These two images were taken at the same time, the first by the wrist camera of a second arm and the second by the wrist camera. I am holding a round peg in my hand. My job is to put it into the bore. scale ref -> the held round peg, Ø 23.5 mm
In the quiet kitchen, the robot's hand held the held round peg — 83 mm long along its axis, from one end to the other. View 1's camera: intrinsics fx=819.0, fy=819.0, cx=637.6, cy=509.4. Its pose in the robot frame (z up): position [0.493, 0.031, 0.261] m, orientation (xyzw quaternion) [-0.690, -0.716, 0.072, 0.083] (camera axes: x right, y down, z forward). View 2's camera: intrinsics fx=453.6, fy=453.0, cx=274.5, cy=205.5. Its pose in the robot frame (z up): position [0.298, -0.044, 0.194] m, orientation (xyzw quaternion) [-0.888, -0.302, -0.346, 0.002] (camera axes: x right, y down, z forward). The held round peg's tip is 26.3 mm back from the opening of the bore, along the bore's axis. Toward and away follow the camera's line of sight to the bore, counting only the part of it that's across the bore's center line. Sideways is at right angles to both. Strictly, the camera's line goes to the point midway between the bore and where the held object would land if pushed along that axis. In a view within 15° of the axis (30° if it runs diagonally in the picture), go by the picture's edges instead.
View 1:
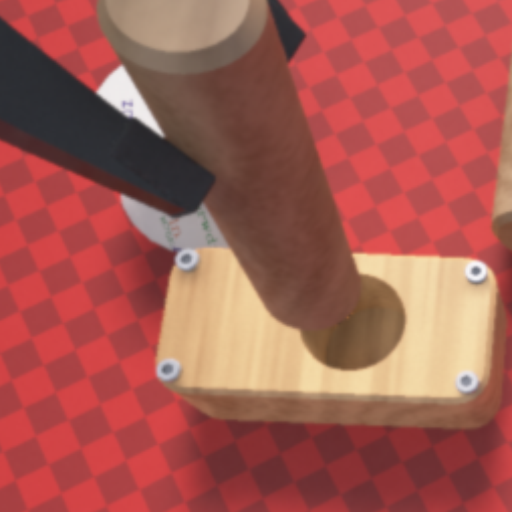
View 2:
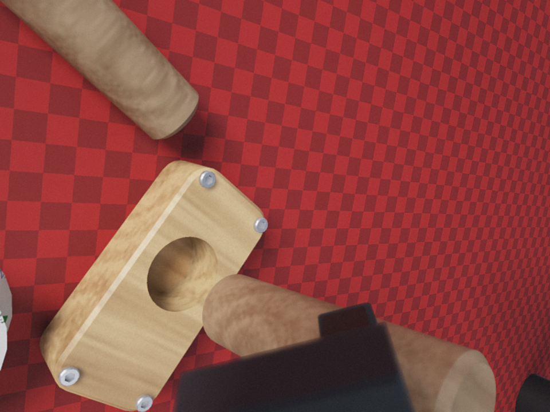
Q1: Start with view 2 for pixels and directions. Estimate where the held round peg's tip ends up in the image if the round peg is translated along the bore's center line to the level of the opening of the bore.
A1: [191, 281]
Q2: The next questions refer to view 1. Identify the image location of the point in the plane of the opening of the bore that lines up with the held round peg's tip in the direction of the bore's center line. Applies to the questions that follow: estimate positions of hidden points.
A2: [348, 336]
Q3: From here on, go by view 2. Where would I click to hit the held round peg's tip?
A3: [229, 307]
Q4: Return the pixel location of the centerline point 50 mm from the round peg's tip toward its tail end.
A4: [343, 357]
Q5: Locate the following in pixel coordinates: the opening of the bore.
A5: [184, 274]
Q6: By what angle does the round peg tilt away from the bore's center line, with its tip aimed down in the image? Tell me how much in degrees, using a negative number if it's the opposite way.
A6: 7
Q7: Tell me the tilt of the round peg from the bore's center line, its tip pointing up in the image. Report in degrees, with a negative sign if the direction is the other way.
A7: -7
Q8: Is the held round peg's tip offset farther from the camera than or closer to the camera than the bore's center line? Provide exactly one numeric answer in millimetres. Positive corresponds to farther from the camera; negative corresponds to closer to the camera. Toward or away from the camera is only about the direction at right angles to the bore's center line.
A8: 5
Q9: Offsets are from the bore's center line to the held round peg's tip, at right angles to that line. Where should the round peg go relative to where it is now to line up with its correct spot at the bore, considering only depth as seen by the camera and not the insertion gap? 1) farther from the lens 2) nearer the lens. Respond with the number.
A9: 2
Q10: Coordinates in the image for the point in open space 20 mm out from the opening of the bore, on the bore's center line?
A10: [211, 293]
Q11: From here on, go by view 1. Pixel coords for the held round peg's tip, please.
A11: [312, 290]
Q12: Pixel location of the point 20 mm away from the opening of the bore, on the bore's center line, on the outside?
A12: [327, 286]
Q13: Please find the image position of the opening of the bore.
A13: [352, 321]
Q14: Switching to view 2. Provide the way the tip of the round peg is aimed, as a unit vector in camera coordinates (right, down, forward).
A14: [-0.65, -0.08, 0.76]
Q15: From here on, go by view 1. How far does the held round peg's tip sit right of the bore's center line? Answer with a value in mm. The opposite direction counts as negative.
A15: -3
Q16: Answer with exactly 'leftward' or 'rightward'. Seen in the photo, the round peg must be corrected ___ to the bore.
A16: rightward
